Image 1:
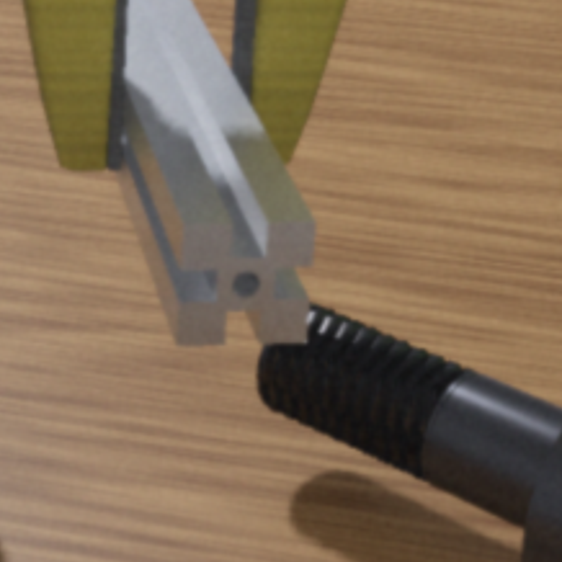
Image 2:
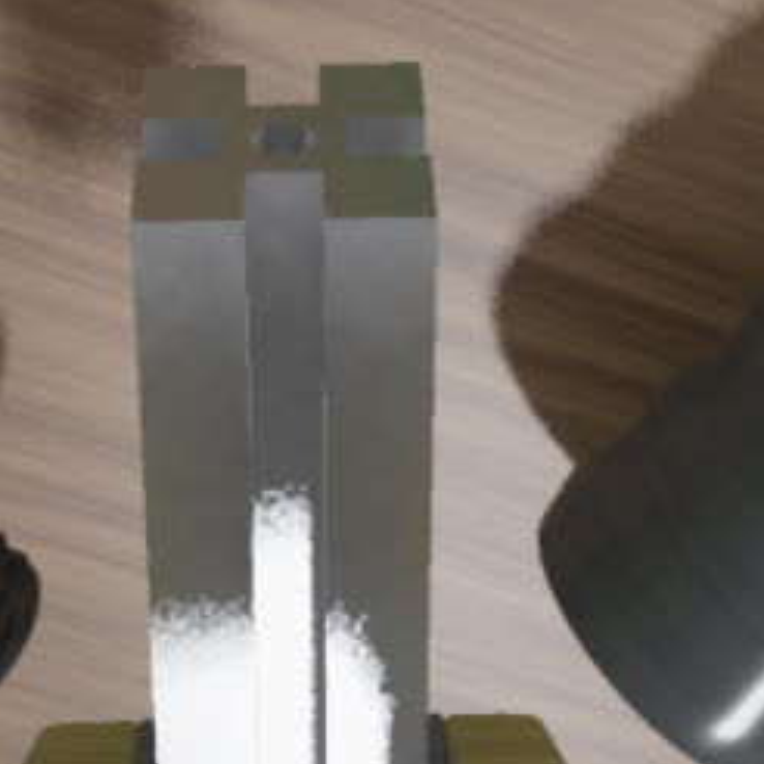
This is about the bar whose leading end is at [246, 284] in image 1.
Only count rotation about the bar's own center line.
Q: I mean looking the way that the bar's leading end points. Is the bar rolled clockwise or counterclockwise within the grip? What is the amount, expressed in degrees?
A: 0.0 degrees

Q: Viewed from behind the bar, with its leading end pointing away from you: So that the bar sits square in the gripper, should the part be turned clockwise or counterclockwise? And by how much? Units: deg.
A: 0.0 degrees

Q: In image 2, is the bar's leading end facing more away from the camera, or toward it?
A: toward
